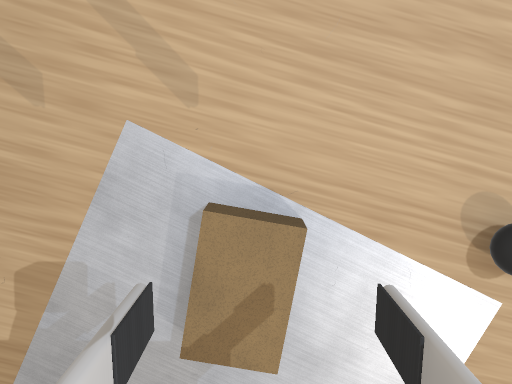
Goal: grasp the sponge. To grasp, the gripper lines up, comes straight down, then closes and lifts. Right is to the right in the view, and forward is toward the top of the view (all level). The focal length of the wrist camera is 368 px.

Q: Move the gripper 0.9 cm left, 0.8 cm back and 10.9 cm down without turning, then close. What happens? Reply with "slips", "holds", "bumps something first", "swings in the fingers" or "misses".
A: holds

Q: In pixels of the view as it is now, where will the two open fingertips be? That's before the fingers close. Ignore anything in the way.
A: (185, 245) and (312, 245)

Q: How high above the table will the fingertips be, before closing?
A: 1.3 cm

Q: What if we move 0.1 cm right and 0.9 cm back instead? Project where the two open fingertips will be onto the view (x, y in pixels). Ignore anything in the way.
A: (157, 326) and (378, 328)

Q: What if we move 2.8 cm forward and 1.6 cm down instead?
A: (161, 228) and (367, 229)
